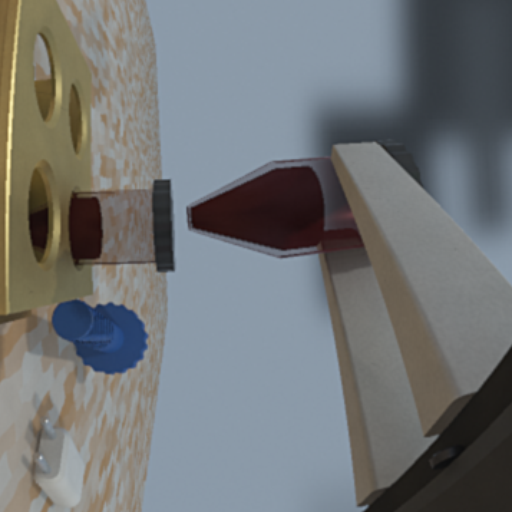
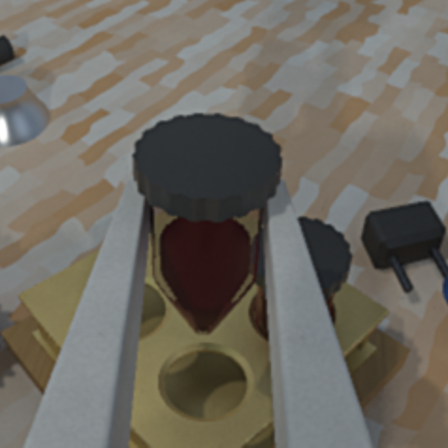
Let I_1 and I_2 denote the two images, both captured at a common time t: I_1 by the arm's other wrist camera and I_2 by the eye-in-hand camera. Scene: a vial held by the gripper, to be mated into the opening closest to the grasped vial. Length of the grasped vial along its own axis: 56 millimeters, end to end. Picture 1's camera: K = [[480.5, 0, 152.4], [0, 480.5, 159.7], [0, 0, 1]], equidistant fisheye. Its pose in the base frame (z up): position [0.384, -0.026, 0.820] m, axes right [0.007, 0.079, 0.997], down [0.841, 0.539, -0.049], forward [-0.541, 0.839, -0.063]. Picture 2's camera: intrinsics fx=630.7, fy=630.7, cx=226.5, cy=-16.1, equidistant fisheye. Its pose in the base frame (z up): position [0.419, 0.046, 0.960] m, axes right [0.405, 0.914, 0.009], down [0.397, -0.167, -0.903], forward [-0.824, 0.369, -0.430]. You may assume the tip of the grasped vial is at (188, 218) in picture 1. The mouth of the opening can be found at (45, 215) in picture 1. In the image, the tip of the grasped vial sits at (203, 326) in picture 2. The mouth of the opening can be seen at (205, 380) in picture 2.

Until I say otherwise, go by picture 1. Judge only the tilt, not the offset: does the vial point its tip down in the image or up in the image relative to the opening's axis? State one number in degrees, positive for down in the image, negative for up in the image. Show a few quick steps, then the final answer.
Tip at (188, 218)
30 mm back along its center line: (306, 206)
If it were straight, that would be at (309, 211)
The difference has a component of 4.7 px up in the image
At about 4.03 px/mm, that's 4.7 / 4.03 = 1.2 mm
Its tail end leans asin(1.2 / 30) = 2° that way, so its tip points down in the image
Answer: 2

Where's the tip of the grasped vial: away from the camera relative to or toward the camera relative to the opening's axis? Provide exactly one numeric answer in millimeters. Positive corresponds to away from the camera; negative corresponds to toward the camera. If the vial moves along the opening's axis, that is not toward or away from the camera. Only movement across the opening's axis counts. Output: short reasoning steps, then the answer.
Picture 1: tip at (188, 218), opening at (45, 215)
Picture 2: tip at (203, 326), opening at (205, 380)
Let g be the gap along the axis, d the offset away from picture 1's camera, and s the offset downward in picture 1
s ≈ 2.0 mm
In picture 1 it looks 33.8 mm out along the axis: 0.96 g + 0.29 d = 33.8
In picture 2 it looks -0.2 mm across the axis (right is positive): 0.68 d + 0.74 s = -0.2
Solving: g = 36.0 mm, d = -2.5 mm
Answer: -2.5

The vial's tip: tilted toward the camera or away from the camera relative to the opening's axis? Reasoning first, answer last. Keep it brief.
Tip at (188, 218)
30 mm back along its center line: (306, 206)
If it were straight, that would be at (309, 211)
The difference has a component of 2.7 px away from the camera
At about 1.0 px/mm, that's 2.7 / 1.0 = 2.7 mm
Its tail end leans asin(2.7 / 30) = 5° that way, so its tip points toward the camera
Answer: Toward

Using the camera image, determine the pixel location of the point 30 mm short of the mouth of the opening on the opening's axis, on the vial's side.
(163, 211)

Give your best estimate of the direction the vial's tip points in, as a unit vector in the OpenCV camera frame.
[-1.00, 0.08, -0.03]

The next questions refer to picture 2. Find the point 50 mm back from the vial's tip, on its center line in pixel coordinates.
(207, 174)

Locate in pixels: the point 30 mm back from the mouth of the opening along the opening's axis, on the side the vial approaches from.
(204, 328)

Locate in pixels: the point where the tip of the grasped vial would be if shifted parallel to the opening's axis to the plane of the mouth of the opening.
(205, 389)

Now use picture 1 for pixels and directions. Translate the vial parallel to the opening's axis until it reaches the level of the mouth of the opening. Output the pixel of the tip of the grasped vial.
(43, 223)

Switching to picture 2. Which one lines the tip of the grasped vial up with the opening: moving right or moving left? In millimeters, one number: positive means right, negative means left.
0.2
